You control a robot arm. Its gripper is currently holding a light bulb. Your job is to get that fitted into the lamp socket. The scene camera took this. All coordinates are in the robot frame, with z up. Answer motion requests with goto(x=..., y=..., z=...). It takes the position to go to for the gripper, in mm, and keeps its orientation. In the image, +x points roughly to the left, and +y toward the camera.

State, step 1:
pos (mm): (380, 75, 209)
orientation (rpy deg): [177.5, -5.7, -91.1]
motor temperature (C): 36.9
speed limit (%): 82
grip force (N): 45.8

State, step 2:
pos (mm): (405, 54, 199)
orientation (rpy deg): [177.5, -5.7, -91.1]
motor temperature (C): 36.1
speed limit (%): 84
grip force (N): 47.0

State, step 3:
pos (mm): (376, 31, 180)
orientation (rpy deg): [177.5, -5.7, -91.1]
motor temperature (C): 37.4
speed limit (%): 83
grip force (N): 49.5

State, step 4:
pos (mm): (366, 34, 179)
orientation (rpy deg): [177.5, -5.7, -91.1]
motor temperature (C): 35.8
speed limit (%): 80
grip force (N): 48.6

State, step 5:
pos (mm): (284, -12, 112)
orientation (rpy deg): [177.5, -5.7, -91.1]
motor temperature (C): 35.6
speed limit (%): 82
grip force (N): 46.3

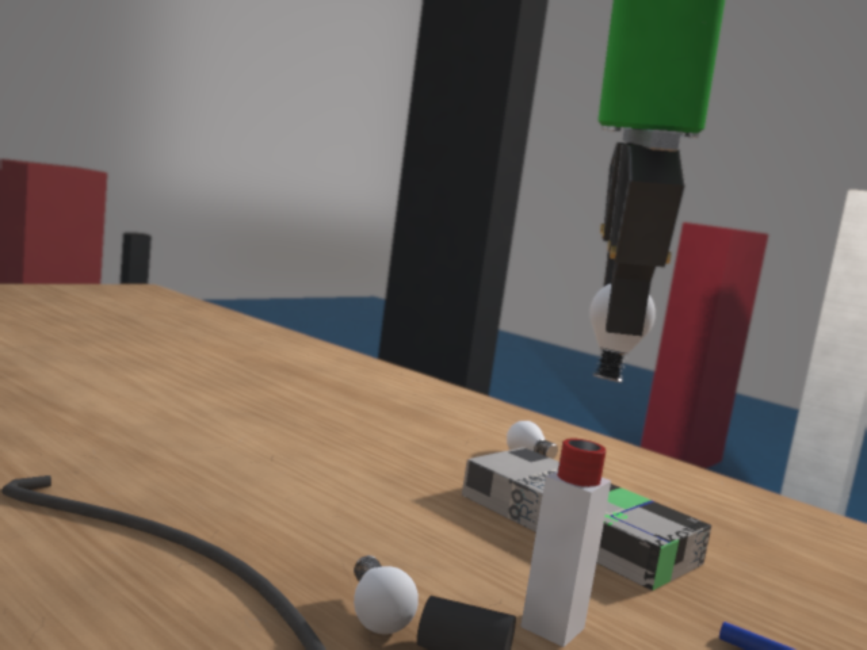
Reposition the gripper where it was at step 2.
goto(x=405, y=54, z=199)

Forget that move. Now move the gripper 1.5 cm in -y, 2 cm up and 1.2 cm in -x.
goto(x=272, y=-27, z=132)
